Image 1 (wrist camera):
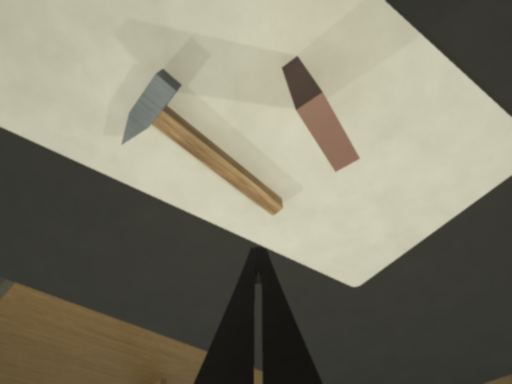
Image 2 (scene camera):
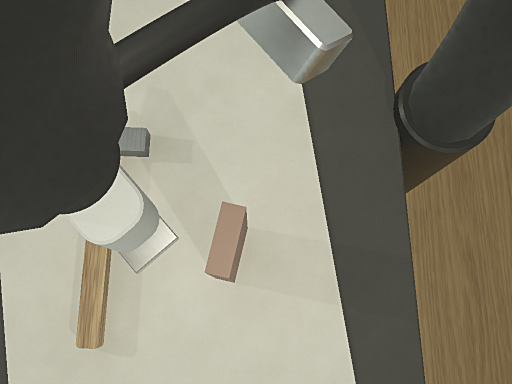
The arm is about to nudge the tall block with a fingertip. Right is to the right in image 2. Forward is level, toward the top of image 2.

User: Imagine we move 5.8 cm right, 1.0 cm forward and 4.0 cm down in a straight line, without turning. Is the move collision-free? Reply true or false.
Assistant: true
